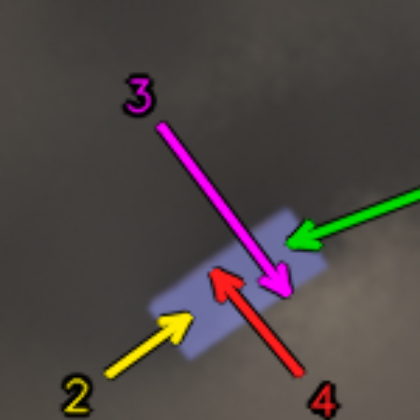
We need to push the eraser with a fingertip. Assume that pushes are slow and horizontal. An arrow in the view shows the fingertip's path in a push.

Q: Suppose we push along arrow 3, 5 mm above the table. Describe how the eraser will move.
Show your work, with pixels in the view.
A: The push goes from (161, 126) to (286, 291).
In the view, it goes mostly down.
The center of mass is at (237, 282).
The push's line passes right of the center of mass.
Pushing down, right of the center of mass, turns it clockwise.
Answer: It slides, and turns clockwise by about 50° (seen from above).
